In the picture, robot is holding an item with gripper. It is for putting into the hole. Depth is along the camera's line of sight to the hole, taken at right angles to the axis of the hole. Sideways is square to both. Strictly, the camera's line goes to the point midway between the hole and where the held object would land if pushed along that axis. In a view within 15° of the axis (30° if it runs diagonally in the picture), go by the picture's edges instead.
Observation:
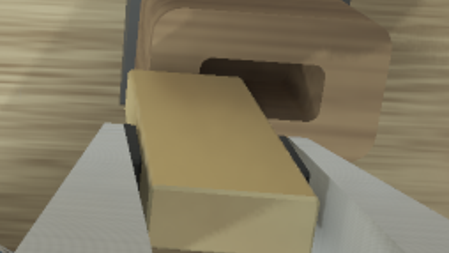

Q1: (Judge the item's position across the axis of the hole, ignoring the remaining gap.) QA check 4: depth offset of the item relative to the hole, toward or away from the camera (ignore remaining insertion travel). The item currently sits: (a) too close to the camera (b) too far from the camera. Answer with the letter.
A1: a
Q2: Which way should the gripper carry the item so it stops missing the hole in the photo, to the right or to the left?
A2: It should carry it to the right.
